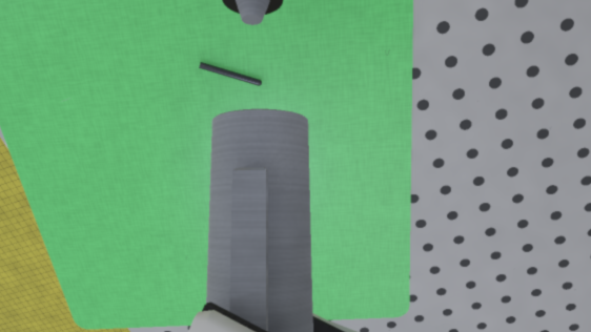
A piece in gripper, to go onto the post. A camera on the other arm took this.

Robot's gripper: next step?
Tilt the piece's back end 4 degrees to the near side, pivoting on its leading end. Move the piece 2 mm left and 1 mm to the near side. Then push it straight on.
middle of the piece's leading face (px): (260, 120)
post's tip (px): (252, 19)
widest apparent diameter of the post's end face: 21 px
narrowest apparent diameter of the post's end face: 10 px
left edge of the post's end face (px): (241, 19)
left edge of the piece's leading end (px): (212, 119)
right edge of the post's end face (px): (262, 20)
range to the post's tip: 9.6 cm
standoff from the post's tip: 22 mm
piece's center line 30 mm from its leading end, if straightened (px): (256, 281)
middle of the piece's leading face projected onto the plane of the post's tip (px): (262, 22)
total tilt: 4 degrees
